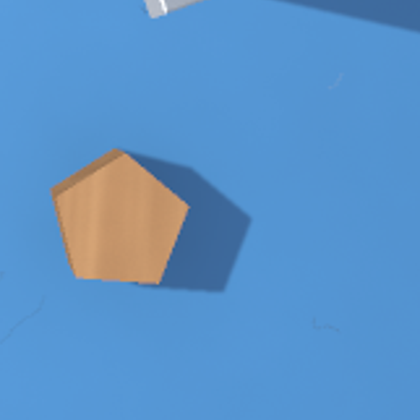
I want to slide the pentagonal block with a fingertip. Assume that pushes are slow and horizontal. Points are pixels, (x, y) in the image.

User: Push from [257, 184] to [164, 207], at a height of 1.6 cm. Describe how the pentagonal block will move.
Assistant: It slides along with almost no turn.
